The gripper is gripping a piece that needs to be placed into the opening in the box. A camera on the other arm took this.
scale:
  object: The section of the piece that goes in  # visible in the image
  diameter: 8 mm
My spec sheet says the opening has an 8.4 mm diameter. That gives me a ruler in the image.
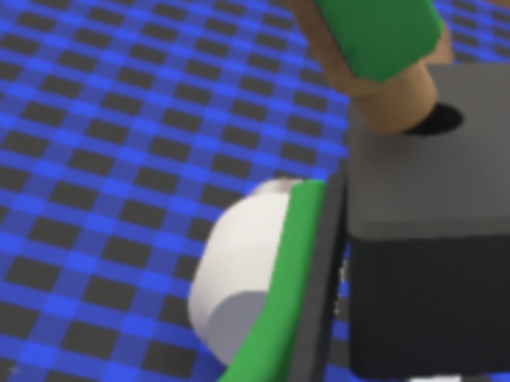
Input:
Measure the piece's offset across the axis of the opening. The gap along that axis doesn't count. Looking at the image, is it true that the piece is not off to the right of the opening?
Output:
Yes
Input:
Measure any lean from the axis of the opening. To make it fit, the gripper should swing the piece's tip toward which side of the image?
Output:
Left
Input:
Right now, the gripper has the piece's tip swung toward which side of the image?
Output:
Right
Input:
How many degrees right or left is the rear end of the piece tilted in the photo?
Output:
23° left.
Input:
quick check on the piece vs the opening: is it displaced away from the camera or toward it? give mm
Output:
toward the camera, 1.2 mm
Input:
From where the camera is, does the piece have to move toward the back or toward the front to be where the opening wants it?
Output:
back
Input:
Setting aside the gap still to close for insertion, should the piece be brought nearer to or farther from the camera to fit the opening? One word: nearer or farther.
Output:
farther
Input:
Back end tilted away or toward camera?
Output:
toward
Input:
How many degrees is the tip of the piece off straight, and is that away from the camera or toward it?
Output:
11°, away from the camera
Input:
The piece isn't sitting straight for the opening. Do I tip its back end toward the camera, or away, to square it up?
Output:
Away
